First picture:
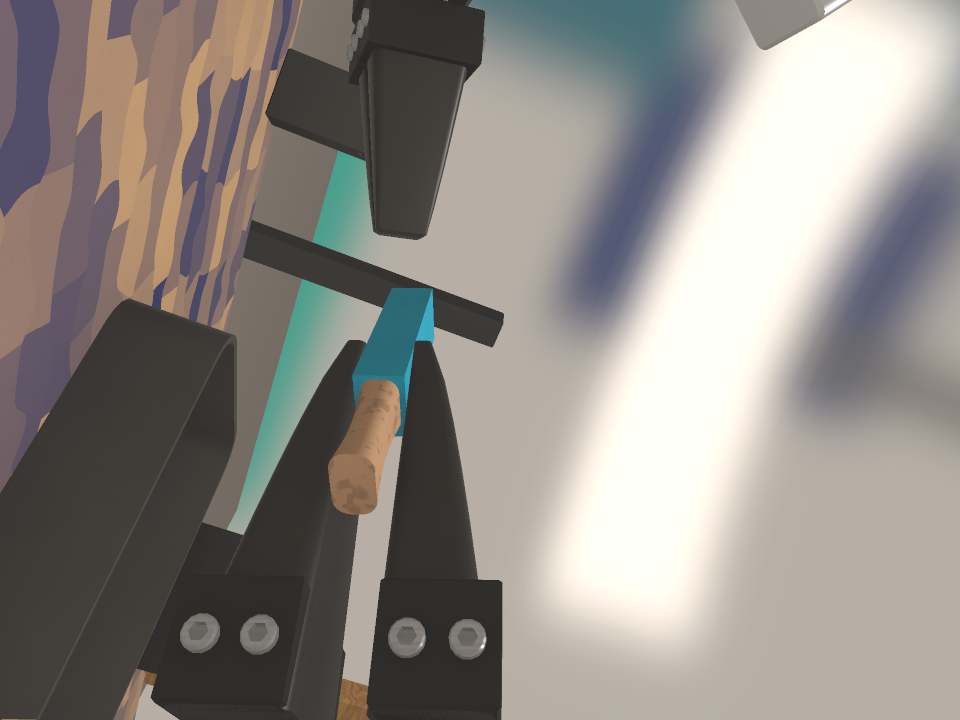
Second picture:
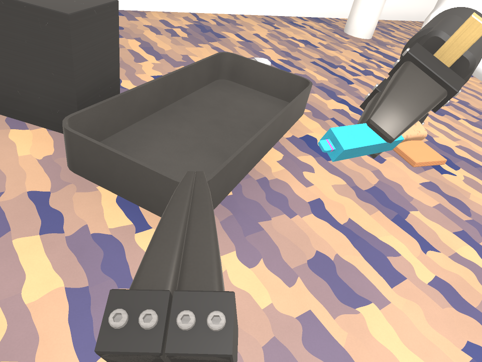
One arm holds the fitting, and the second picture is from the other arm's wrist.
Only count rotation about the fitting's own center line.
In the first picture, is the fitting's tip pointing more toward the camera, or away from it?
away

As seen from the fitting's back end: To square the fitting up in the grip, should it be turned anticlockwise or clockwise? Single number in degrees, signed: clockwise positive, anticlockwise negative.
0.0
